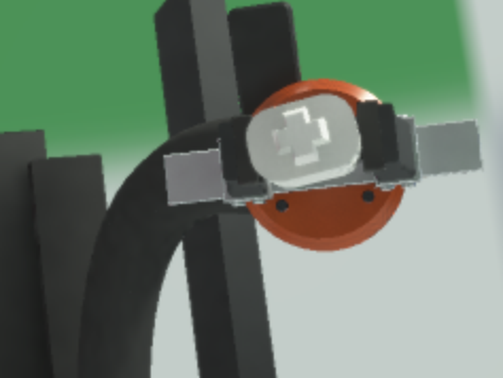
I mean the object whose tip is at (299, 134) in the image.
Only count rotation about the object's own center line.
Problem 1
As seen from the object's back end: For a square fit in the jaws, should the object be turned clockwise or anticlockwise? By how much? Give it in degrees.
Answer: anticlockwise, 7°
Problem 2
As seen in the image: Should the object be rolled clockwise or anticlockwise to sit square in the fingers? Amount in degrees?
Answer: clockwise, 7°
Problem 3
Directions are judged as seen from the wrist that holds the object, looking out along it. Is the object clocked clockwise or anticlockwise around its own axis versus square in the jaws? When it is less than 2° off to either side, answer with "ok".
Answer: clockwise
